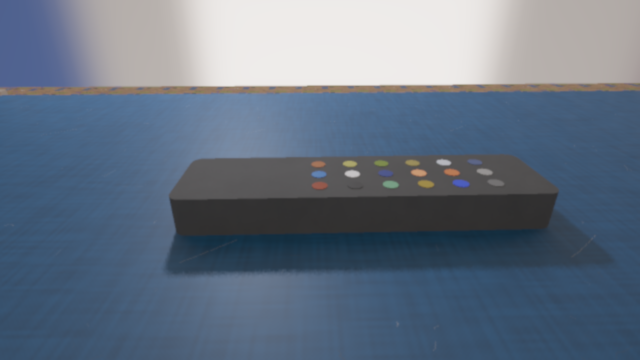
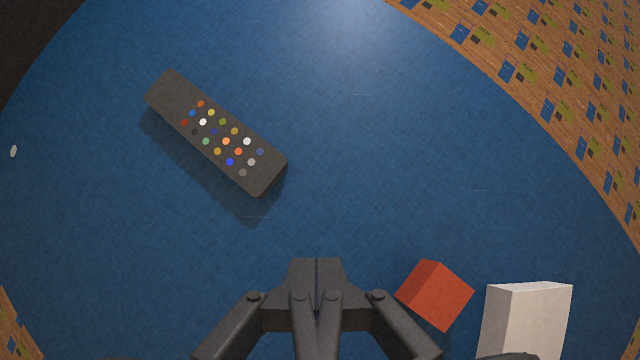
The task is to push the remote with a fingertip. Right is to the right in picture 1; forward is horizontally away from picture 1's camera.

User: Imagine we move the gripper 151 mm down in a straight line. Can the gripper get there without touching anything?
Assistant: No
